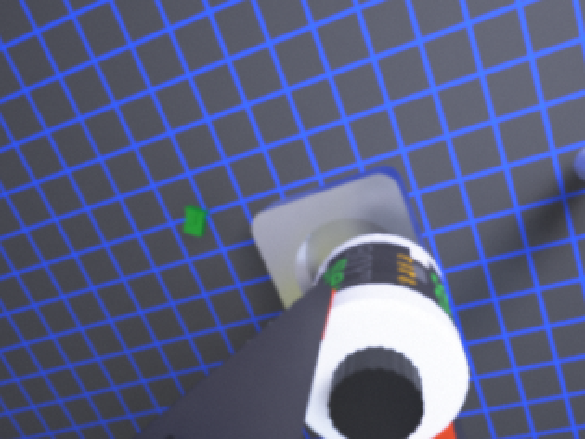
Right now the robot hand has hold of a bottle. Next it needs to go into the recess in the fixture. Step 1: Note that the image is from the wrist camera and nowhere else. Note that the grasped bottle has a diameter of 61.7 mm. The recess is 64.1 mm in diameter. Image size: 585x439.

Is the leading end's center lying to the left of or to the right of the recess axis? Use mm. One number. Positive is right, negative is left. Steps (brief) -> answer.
Leading end at (379, 294), recess at (353, 275)
Gap along the axis ≈ 27.5 mm
Pushed straight in, it lands at (385, 270)
Its miss has a component of 29.1 px right
Scale that way ≈ 1.87 px/mm
Offset = 29.1 / 1.87 = 15.6 mm
Final answer: +15.6
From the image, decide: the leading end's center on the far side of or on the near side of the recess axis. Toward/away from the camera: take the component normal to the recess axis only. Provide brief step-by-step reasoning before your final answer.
Leading end at (379, 294), recess at (353, 275)
Gap along the axis ≈ 27.5 mm
Pushed straight in, it lands at (385, 270)
Its miss has a component of 14.9 px to the near side
Scale that way ≈ 1.69 px/mm
Offset = 14.9 / 1.69 = 8.8 mm
Final answer: near side
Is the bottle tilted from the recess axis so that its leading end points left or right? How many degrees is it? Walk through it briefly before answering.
Leading end at (379, 294)
50 mm back along its center line: (377, 356)
If it were straight, that would be at (362, 355)
The difference has a component of 14.4 px right
At about 2.7 px/mm, that's 14.4 / 2.7 = 5.3 mm
Its rear end leans asin(5.3 / 50) = 6° that way, so its leading end points left
Final answer: left, 6°
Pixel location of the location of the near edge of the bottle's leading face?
(398, 240)
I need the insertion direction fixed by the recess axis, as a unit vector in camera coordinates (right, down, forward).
[0.13, -0.30, 0.94]
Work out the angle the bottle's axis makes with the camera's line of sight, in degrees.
27°
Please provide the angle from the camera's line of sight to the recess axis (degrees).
27°
